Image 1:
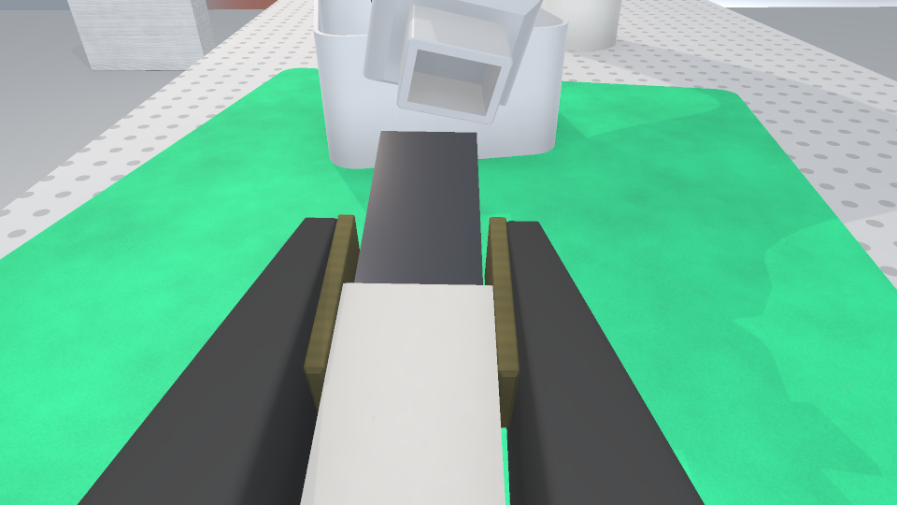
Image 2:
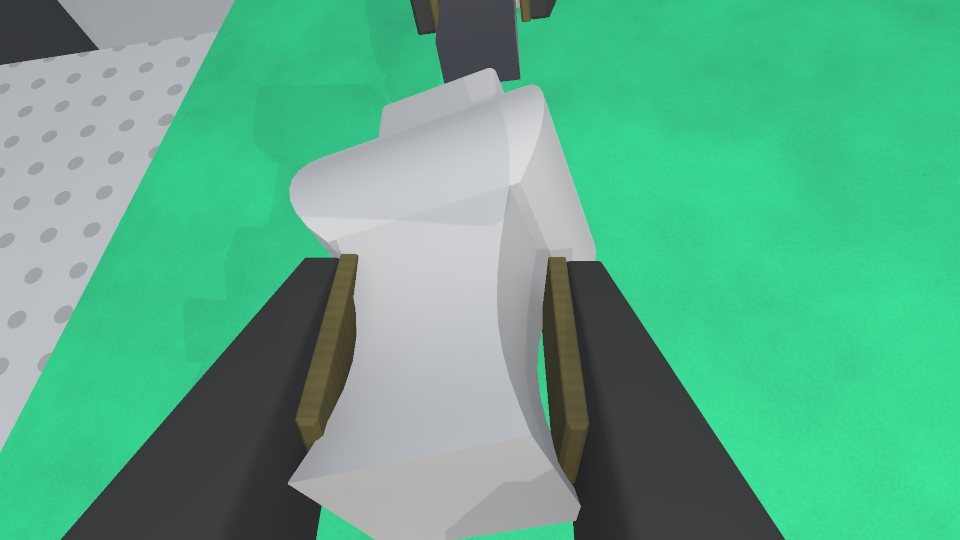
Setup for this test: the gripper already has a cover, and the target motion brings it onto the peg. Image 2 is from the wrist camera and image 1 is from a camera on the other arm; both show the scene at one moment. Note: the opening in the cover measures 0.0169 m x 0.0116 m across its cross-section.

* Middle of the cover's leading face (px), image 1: (453, 84)
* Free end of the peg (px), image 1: (429, 158)
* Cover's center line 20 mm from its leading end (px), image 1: (450, 39)
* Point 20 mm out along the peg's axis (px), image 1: (432, 98)
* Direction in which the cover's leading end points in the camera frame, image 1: [0.03, 0.72, -0.69]
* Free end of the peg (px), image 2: (478, 60)
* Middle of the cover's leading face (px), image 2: (453, 123)
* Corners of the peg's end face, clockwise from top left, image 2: (435, 41), (515, 30), (520, 79), (445, 88)
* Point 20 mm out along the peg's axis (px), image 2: (477, 117)
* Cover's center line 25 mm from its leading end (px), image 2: (452, 217)
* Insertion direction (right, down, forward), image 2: [0.01, -0.75, 0.66]
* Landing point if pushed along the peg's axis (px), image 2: (458, 56)
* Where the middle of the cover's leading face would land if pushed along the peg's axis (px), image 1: (452, 151)
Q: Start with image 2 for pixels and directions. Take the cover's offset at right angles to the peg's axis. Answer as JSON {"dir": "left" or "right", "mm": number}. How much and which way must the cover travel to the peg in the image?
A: {"dir": "right", "mm": 4.3}
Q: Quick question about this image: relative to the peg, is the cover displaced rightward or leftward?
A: It's displaced leftward.
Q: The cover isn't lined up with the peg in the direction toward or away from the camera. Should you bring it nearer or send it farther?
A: Farther
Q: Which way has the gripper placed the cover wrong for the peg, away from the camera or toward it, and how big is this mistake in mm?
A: Toward the camera, 0.7 mm.
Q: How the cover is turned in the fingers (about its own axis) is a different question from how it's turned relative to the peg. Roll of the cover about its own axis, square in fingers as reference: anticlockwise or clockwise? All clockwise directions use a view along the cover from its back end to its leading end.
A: Anticlockwise
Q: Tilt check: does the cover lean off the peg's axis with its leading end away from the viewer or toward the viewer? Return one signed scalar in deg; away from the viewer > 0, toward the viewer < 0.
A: 1.3
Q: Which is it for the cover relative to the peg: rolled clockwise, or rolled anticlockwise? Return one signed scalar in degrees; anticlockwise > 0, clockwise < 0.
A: 12.6
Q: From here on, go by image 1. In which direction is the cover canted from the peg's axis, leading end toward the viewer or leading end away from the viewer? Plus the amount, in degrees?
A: 0.8 degrees away
